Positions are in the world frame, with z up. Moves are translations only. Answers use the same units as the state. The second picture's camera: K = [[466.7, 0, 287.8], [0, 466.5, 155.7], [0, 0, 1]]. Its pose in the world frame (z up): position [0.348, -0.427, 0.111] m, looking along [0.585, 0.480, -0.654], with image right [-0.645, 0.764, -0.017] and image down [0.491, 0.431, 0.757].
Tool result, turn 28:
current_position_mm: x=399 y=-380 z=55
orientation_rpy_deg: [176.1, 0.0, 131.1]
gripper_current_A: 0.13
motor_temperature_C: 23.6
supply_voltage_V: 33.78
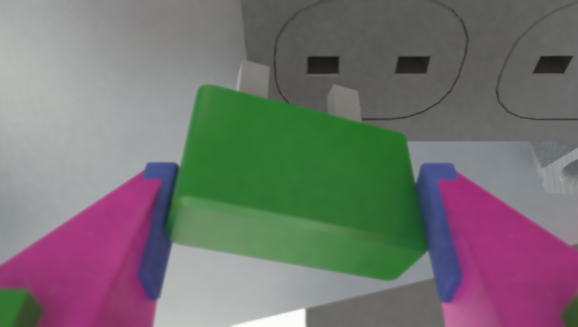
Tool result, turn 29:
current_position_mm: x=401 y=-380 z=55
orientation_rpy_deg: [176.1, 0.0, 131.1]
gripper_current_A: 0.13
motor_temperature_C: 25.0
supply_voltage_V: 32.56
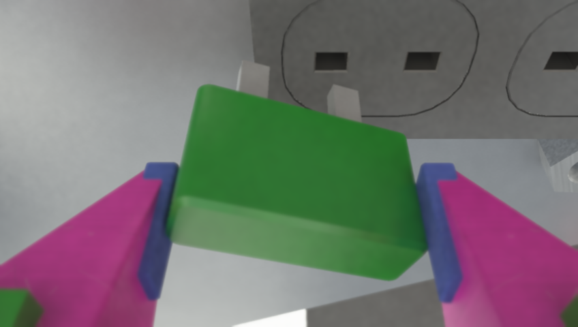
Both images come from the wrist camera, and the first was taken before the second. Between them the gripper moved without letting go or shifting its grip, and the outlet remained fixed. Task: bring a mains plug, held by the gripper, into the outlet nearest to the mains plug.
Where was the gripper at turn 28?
x=399 y=-380 z=55
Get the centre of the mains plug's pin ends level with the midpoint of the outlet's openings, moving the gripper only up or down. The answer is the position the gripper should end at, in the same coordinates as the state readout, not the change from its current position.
x=401 y=-380 z=49
